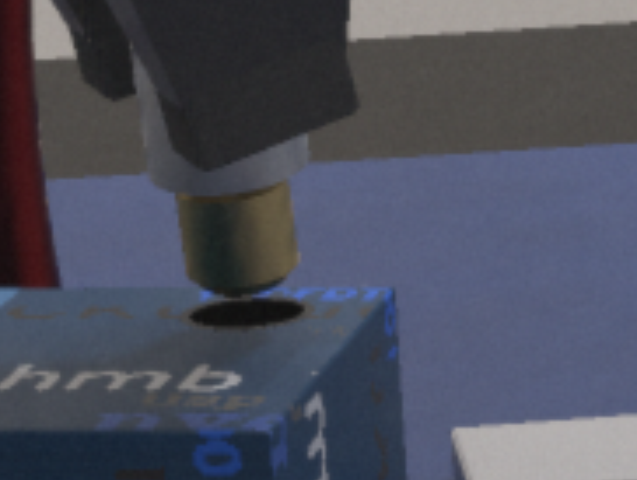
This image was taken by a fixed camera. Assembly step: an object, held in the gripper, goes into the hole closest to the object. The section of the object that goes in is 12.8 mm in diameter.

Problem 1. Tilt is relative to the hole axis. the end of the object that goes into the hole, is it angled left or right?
right
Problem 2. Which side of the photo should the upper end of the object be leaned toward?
The right.
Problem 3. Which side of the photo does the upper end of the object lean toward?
The left.
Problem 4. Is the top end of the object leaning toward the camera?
Yes
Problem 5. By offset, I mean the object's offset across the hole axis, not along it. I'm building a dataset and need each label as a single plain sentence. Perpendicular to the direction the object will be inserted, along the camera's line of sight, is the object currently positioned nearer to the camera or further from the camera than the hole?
It is positioned nearer to the camera.
